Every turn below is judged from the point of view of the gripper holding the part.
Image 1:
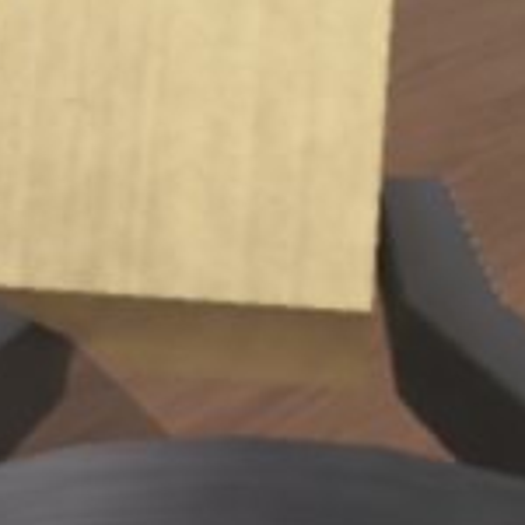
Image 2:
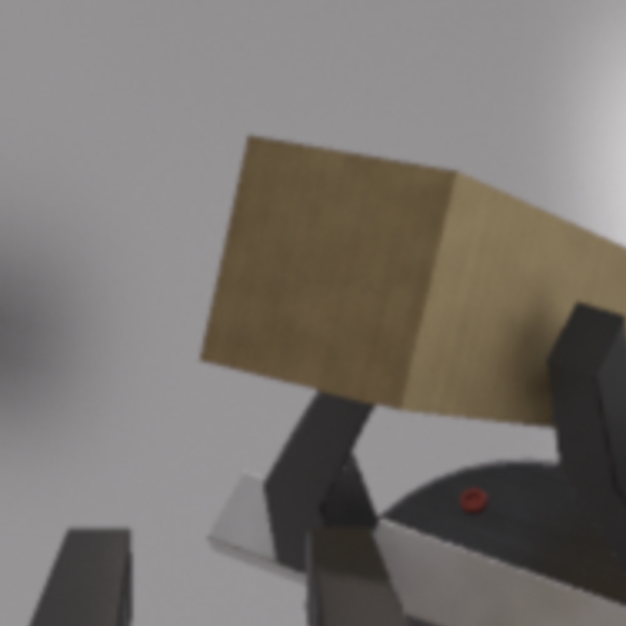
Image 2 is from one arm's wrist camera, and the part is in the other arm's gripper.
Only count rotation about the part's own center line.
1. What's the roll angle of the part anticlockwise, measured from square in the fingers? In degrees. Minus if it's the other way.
-4
